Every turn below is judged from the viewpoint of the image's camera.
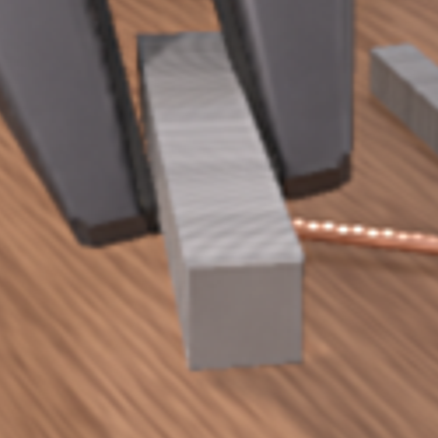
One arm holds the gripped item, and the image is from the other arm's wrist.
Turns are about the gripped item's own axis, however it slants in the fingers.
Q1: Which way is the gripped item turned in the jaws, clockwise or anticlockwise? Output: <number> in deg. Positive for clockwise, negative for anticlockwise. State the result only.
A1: 11
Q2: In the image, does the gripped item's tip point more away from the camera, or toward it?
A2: toward
